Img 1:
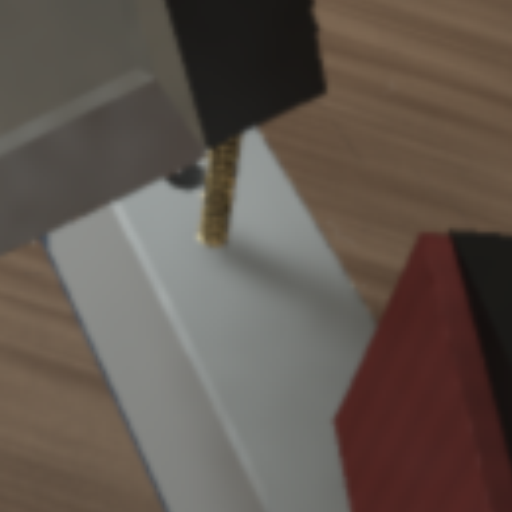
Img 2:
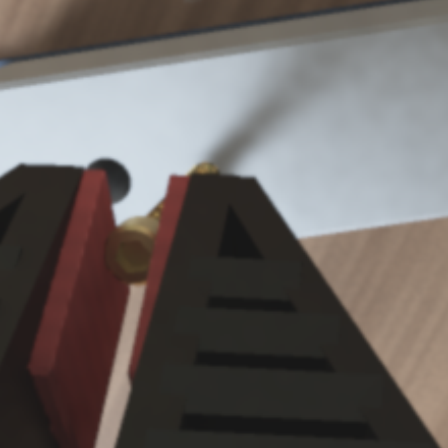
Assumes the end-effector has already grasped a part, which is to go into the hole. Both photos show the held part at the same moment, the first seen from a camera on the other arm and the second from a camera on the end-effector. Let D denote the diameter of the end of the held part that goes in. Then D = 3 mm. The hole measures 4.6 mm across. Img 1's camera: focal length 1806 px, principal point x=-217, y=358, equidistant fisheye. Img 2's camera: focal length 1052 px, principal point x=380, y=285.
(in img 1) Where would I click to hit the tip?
x=212, y=238

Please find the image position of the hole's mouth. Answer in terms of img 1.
x=185, y=174

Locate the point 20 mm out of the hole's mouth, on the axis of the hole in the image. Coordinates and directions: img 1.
x=206, y=12

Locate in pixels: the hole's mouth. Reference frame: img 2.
x=107, y=181

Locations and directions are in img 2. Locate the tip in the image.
x=206, y=176

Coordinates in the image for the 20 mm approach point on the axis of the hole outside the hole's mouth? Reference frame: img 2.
x=44, y=242

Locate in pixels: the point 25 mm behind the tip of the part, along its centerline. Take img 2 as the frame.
x=133, y=256

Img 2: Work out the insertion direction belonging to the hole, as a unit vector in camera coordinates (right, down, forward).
[-0.01, -0.33, 0.94]

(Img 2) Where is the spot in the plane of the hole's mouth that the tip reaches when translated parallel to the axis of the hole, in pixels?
x=206, y=176

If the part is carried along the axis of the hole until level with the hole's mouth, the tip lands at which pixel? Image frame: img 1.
x=212, y=240

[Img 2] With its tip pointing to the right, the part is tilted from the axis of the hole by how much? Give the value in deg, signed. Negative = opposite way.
+3.3
